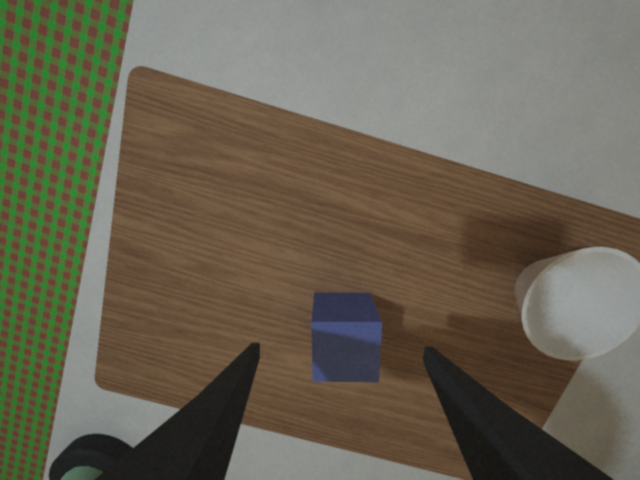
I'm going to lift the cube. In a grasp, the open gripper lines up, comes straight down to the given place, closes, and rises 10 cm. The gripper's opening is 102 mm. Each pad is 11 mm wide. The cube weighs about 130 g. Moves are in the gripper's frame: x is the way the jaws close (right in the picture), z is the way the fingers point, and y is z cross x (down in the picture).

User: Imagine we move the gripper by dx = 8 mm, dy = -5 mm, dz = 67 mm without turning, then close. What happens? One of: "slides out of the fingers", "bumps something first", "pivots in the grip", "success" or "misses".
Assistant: success

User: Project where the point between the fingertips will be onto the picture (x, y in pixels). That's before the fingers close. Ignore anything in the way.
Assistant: (345, 297)

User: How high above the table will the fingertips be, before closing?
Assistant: 18 mm
